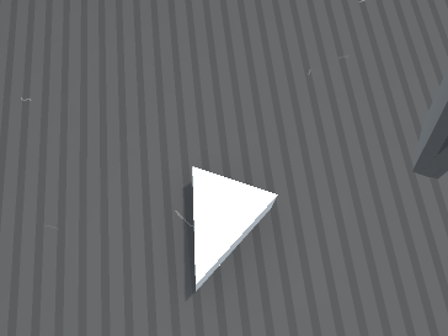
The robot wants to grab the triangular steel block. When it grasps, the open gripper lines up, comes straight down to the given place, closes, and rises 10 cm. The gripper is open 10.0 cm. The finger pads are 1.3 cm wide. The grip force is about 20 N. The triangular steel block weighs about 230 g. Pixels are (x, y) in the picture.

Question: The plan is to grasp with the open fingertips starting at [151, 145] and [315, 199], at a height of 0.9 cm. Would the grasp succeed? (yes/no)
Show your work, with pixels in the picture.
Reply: Way in: clear.
Between the pads: nothing. They close 0.3 cm to the side of it.
Answer: no
